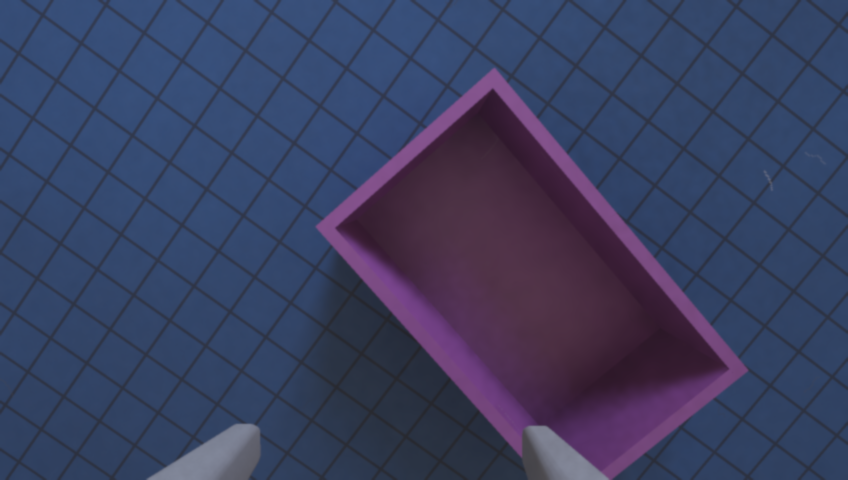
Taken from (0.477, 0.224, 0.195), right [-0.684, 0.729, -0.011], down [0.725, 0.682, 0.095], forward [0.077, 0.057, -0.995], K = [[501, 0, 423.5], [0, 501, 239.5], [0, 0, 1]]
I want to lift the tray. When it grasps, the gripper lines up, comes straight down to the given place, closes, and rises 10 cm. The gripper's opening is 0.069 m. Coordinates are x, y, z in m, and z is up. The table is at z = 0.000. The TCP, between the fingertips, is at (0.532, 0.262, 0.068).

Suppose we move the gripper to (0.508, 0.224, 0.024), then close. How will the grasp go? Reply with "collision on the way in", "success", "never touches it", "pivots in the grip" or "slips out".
success

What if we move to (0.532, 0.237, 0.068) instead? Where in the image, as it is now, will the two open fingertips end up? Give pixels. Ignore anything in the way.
(190, 381) and (454, 382)

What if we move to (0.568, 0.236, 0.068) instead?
(100, 471) and (358, 473)
